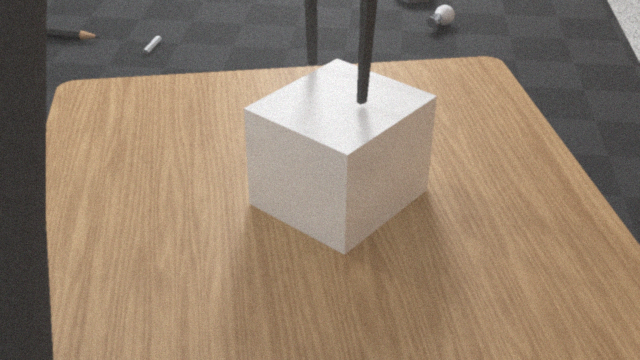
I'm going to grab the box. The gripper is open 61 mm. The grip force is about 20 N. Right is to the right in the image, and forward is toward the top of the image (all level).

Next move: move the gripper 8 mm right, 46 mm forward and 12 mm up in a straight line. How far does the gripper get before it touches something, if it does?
All the way
